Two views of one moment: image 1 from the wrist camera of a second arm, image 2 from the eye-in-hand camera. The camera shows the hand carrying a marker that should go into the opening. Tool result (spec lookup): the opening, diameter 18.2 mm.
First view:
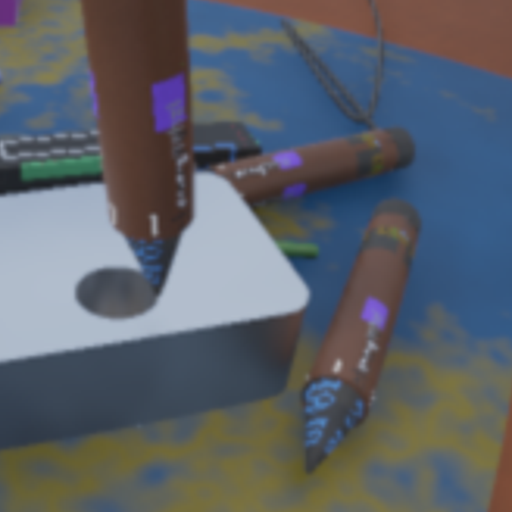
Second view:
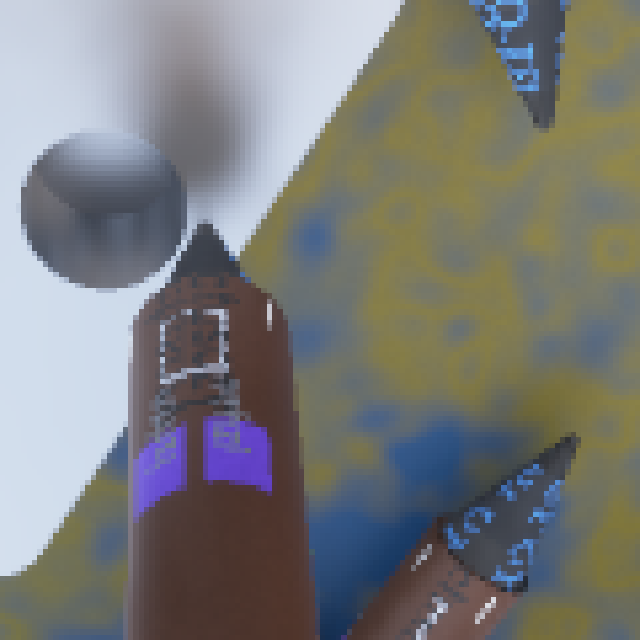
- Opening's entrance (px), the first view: (117, 291)
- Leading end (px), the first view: (158, 294)
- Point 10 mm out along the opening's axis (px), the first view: (118, 253)
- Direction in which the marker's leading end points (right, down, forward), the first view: [0.11, 0.69, 0.72]
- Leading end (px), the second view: (205, 227)
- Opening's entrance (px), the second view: (104, 212)
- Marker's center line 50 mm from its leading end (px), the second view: (218, 539)
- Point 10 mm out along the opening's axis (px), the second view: (102, 249)
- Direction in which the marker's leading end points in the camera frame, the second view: [-0.03, -0.72, 0.69]
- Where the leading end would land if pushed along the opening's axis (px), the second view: (203, 207)
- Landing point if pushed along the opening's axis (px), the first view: (156, 314)

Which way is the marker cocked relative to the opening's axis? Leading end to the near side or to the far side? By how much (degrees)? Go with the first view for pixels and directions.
Far side, 7°

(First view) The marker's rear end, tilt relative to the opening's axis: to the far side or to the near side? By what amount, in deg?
Near side, 7°

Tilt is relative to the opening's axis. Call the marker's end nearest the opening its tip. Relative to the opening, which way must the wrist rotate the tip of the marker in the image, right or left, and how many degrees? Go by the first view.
Left, 6 degrees

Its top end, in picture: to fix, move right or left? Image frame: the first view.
right

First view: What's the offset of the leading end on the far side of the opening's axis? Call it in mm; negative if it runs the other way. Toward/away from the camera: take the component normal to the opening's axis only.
-6.7

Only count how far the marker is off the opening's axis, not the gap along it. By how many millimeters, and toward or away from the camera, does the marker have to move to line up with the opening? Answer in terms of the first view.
6.7 mm away from the camera.
